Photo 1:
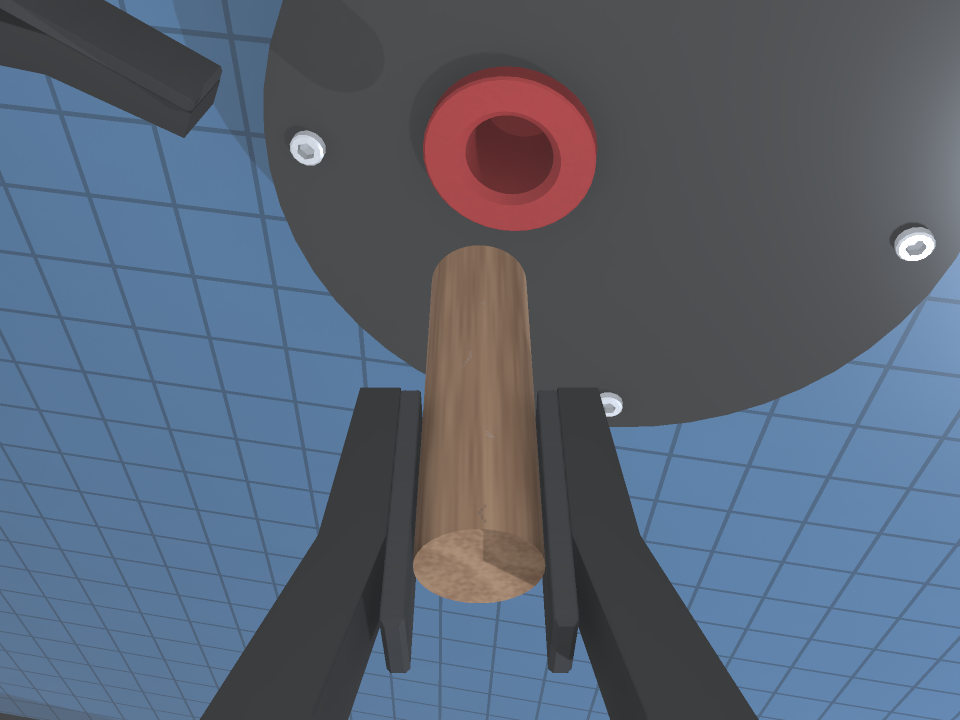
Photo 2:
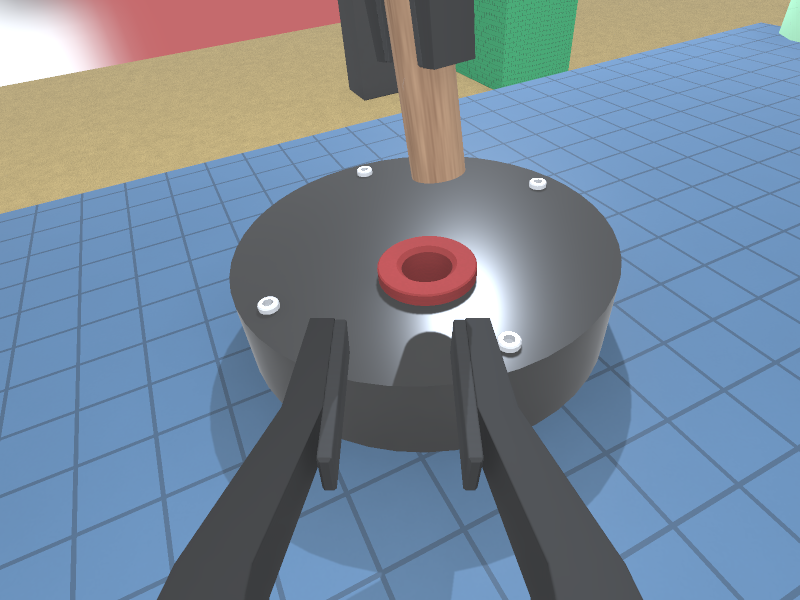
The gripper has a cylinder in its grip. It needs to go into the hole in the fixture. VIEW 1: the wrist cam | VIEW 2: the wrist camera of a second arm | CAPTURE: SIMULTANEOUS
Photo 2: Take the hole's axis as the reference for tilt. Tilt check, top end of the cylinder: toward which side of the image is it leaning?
Left
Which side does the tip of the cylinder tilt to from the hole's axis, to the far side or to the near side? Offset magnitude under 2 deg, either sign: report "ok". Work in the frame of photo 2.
near side
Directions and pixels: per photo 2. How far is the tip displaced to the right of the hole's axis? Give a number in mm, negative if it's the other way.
3.9
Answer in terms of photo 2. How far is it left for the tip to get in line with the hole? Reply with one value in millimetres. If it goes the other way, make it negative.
3.9
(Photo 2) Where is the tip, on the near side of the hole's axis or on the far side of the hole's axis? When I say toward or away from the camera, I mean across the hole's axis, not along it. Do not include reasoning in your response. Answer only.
far side
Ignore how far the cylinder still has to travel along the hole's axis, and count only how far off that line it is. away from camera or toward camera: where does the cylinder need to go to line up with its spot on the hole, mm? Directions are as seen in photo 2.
toward camera, 1.5 mm
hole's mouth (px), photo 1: [508, 160]
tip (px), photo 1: [479, 284]
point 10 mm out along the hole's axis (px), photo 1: [499, 195]
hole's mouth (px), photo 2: [426, 263]
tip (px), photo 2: [438, 172]
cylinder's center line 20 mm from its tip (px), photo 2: [427, 87]
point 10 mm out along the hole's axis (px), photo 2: [425, 232]
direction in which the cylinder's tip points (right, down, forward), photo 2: [0.16, 0.82, 0.54]
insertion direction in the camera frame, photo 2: [0.07, 0.76, 0.65]
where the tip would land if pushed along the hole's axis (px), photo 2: [440, 259]
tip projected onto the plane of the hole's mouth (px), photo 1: [503, 182]
